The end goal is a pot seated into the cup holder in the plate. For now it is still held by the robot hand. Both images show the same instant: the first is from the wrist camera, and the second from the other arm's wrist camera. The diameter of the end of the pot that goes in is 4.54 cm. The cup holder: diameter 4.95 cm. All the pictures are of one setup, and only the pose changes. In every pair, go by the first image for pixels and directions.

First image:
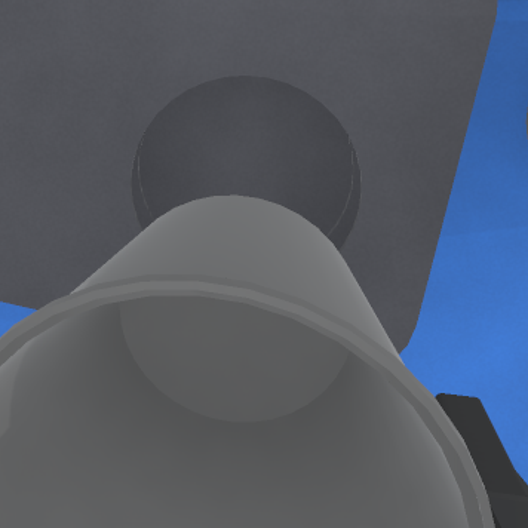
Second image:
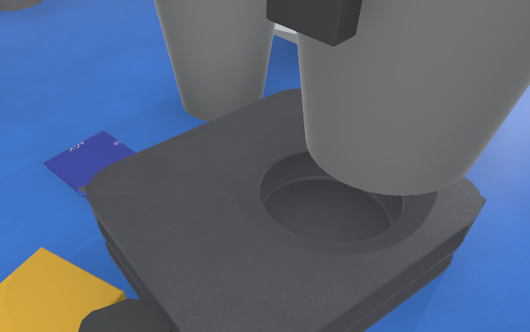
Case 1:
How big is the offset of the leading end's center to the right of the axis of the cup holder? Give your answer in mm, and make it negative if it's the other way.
-1
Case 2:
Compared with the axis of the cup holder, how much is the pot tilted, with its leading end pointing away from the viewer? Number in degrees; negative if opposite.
+0.2
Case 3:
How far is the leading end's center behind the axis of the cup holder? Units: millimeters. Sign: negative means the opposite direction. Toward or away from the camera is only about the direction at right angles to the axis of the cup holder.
+15
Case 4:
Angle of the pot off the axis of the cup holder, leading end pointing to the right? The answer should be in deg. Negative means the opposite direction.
+3.3
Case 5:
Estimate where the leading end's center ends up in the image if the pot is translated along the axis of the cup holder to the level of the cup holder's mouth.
(235, 256)
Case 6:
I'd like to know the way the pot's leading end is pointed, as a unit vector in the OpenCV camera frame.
[0.20, -0.18, 0.96]

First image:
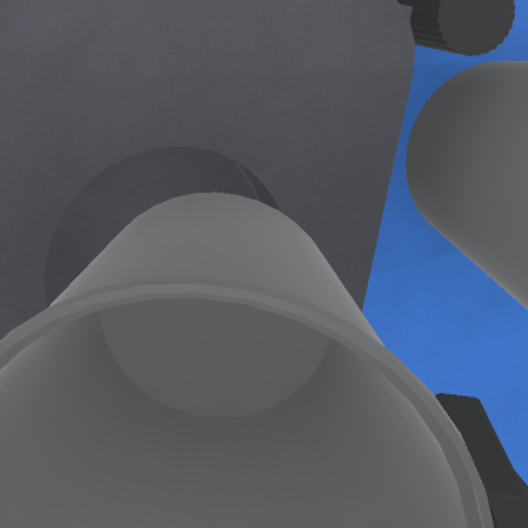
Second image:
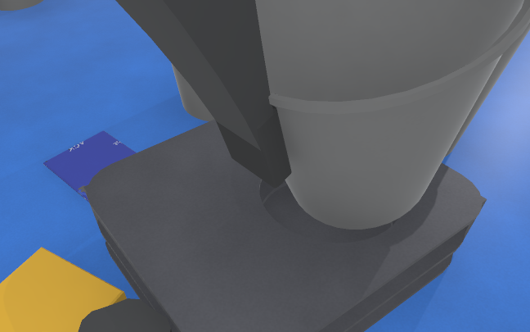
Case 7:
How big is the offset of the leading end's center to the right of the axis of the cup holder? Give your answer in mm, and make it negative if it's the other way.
+6
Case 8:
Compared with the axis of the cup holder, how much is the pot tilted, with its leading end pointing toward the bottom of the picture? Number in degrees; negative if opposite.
-0.9
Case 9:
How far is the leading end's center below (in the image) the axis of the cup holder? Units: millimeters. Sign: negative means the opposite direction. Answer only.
+5
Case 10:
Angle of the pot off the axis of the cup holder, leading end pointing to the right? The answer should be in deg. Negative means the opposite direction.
+19.9
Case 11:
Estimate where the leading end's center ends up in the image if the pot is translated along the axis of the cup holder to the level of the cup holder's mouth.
(201, 292)
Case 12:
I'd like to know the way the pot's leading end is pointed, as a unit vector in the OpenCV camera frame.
[0.15, -0.19, 0.97]

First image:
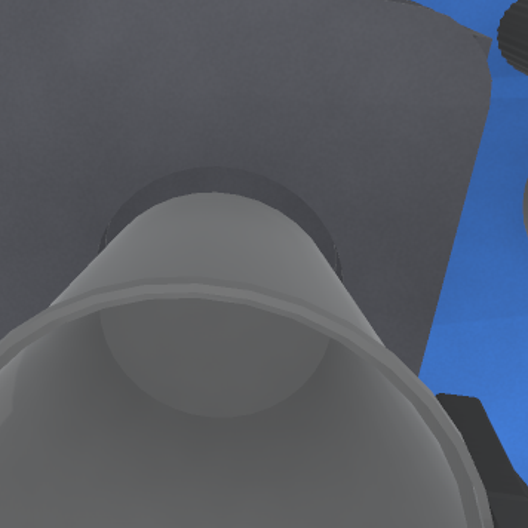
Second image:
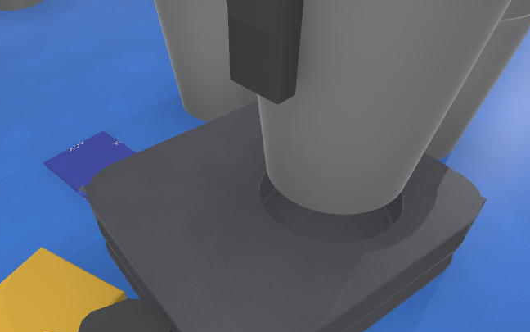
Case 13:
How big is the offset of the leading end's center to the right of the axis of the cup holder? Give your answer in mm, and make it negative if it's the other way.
0
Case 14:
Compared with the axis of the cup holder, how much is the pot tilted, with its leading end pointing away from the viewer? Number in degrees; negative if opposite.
0.0
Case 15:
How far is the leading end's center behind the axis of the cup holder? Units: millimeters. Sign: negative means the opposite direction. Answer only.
0
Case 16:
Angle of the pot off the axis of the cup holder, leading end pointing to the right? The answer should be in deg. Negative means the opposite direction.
0.0
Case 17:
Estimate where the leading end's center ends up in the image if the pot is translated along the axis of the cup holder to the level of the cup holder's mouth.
(215, 286)
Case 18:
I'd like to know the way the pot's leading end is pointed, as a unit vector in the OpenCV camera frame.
[0.15, -0.19, 0.97]

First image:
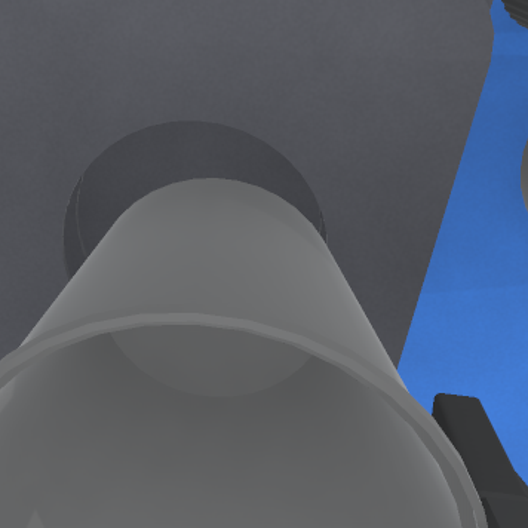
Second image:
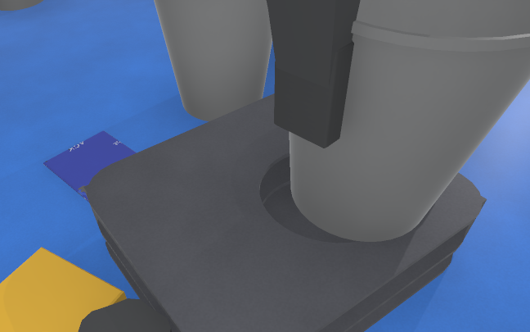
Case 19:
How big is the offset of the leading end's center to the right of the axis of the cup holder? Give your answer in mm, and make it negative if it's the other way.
+5
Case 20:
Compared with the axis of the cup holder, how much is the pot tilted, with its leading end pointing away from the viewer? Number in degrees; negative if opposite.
-2.4
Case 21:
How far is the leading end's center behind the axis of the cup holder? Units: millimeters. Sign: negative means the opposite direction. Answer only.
+7
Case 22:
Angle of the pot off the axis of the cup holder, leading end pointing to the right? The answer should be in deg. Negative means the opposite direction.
-0.3
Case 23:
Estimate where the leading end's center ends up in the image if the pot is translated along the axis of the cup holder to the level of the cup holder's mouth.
(213, 289)
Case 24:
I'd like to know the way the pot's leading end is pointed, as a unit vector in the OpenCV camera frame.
[0.14, -0.27, 0.95]
